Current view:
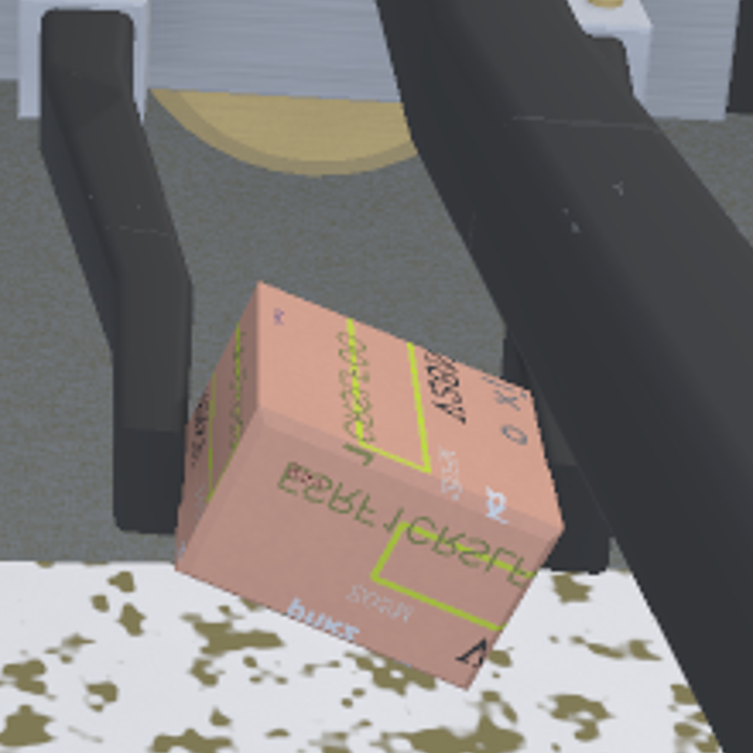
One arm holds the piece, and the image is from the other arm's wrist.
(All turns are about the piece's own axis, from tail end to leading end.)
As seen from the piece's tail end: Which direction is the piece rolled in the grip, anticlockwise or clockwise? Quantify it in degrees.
Anticlockwise, 21°
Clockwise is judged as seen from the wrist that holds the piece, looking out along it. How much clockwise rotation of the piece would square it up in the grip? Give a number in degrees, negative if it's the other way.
21
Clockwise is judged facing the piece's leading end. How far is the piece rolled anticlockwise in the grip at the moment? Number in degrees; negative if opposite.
-21
